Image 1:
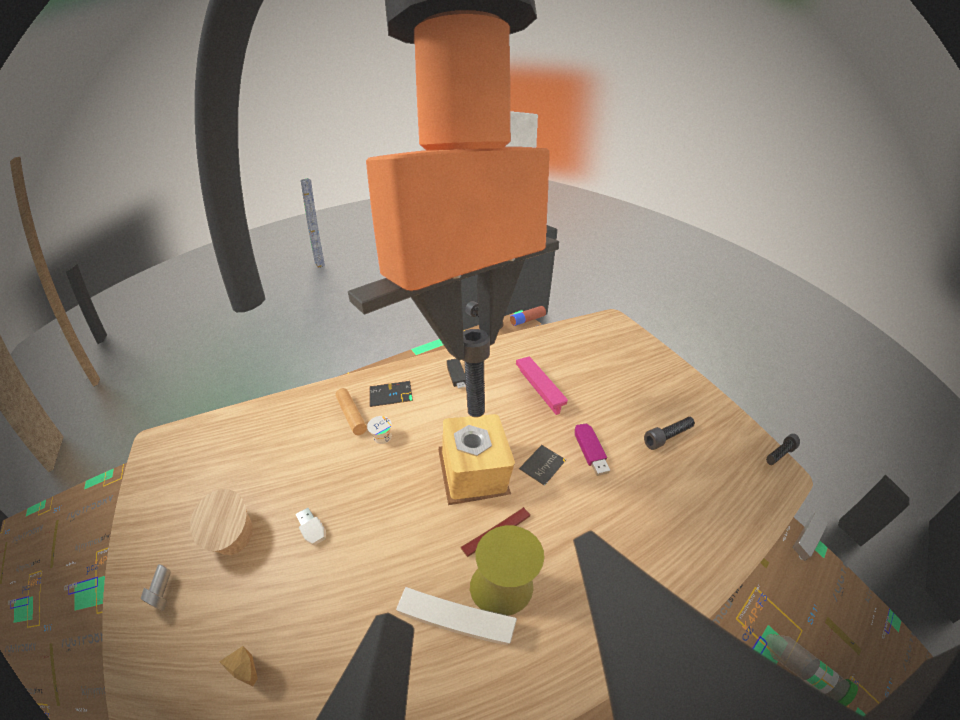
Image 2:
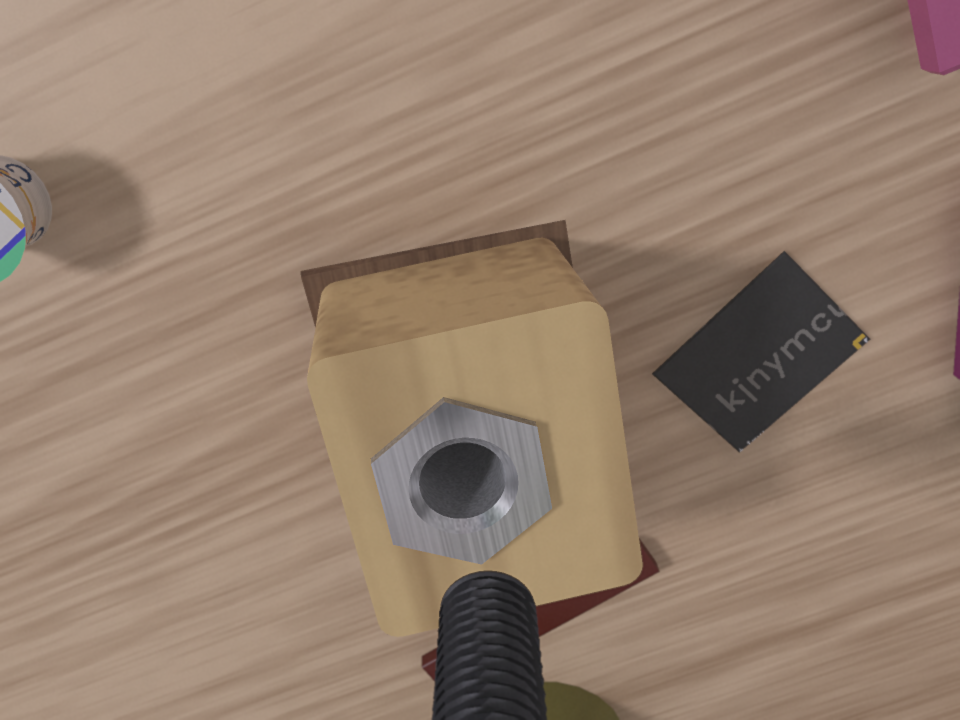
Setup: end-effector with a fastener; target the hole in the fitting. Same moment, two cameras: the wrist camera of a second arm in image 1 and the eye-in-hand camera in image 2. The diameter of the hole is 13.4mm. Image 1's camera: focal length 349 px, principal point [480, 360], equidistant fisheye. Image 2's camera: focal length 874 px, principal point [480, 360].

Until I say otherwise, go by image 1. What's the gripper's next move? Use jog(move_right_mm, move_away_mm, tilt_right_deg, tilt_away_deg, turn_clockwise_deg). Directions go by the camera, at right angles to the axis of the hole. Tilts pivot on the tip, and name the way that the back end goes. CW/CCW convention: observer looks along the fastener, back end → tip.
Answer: jog(-0.1, 0.0, 7, 0, 0)
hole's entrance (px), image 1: [472, 439]
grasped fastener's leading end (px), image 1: [476, 411]
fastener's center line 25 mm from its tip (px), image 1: [475, 382]
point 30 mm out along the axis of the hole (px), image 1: [476, 410]
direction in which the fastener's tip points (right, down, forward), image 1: [0.02, 0.81, 0.59]
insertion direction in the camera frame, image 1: [-0.10, 0.80, 0.60]
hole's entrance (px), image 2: [463, 486]
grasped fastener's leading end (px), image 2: [487, 609]
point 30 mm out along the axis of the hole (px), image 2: [488, 615]
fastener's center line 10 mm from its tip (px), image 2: [488, 666]
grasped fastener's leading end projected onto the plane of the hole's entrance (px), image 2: [464, 487]
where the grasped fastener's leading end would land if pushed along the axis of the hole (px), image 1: [472, 439]

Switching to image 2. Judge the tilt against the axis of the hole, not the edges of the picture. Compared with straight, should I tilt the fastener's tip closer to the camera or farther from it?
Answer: Closer to the camera.
